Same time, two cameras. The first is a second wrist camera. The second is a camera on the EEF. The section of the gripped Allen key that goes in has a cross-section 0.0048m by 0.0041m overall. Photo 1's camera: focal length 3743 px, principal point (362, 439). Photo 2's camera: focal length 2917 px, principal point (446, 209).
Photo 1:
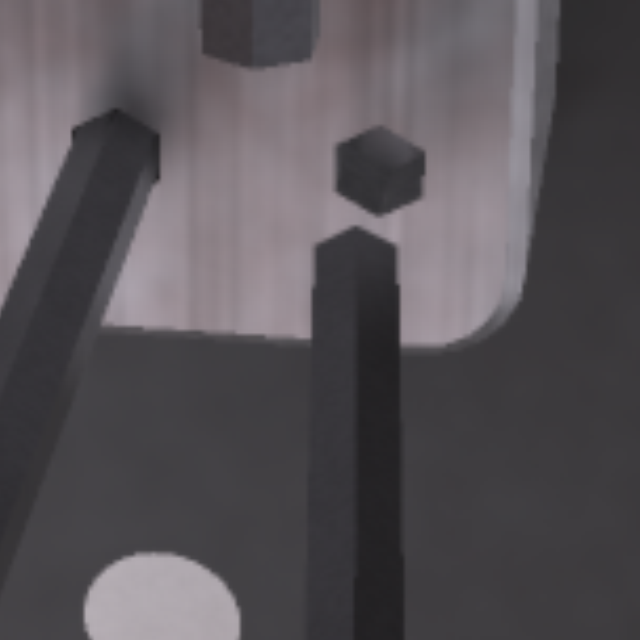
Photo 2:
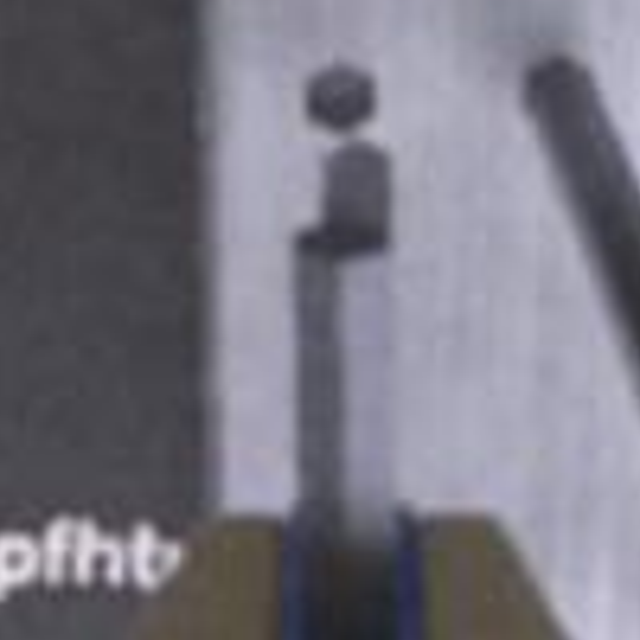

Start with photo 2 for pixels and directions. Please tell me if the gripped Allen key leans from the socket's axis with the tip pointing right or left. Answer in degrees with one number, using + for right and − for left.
6
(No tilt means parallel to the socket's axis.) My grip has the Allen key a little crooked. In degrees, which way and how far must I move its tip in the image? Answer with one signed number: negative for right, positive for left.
6°
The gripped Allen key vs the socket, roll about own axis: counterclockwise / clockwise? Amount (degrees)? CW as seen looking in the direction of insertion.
1 deg counterclockwise
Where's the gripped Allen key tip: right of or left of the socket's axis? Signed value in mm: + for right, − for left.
0.0
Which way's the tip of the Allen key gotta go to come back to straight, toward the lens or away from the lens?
Toward
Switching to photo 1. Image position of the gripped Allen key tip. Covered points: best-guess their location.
(355, 264)
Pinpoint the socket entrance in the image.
(379, 171)
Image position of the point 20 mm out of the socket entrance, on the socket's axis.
(333, 353)
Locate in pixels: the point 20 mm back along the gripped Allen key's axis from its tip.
(355, 487)
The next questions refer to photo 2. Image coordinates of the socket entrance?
(341, 99)
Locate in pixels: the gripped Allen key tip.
(359, 171)
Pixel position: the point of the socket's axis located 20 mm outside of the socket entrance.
(376, 242)
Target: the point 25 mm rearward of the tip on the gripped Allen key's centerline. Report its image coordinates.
(354, 356)
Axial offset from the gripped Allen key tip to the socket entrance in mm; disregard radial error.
10.6 mm
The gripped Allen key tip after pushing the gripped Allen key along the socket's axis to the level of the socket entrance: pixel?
(341, 99)
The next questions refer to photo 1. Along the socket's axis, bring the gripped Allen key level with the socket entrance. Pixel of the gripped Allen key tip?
(379, 171)
